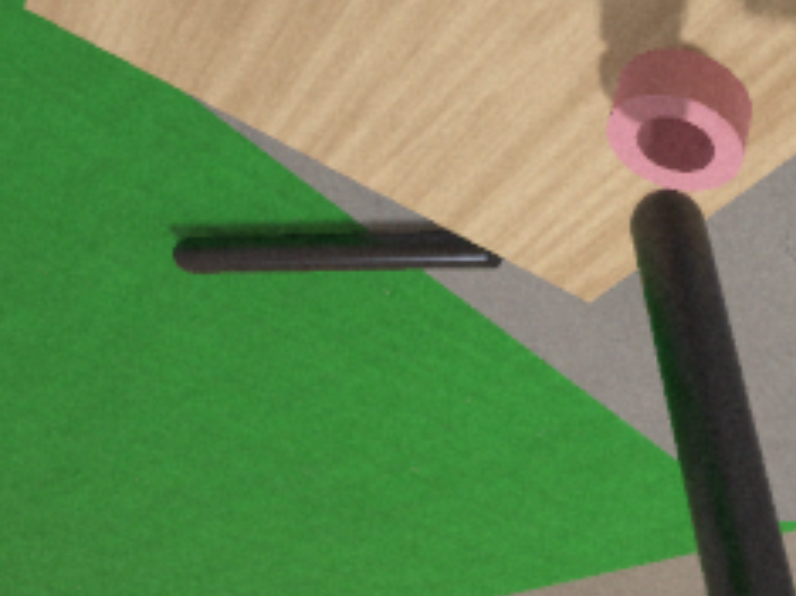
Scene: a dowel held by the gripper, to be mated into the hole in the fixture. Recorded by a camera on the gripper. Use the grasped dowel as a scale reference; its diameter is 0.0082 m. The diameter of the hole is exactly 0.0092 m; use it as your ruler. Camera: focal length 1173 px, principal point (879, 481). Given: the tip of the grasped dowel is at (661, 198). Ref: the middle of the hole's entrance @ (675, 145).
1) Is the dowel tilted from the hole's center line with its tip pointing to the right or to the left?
left
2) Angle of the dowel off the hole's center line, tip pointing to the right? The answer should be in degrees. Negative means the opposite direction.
-20.1
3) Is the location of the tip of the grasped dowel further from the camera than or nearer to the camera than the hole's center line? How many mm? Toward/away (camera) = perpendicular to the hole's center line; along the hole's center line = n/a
2.8 mm nearer
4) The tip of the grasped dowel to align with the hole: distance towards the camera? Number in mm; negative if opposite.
-2.8
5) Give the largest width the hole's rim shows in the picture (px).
81
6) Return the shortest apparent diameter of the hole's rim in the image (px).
52
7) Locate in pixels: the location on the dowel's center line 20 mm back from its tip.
(696, 350)
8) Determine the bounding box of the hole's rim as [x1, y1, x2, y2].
[636, 116, 714, 172]
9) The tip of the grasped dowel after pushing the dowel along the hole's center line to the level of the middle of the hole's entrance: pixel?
(677, 128)
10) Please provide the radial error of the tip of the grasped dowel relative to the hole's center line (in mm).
2.8
